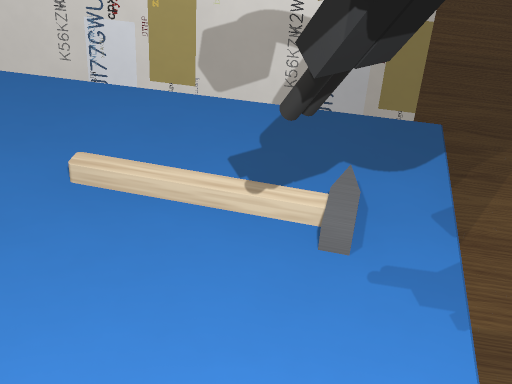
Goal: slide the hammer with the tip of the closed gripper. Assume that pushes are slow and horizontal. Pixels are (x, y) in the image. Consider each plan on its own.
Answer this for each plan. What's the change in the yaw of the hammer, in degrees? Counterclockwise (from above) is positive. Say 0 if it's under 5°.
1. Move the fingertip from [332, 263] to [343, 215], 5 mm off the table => 28
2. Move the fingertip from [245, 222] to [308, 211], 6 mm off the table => -21
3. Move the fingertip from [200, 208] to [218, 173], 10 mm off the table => -24
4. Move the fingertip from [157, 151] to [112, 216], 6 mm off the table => 27
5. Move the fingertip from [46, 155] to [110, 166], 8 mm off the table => 0
